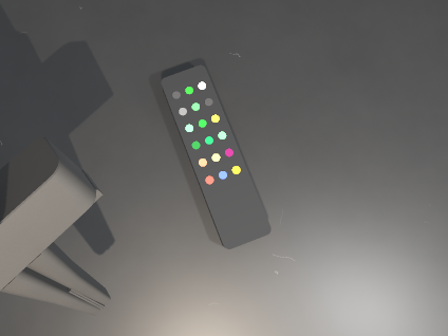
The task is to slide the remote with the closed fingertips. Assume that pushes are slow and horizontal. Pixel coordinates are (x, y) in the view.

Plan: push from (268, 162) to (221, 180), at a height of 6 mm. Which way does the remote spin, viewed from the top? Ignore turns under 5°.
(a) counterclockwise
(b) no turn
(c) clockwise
c
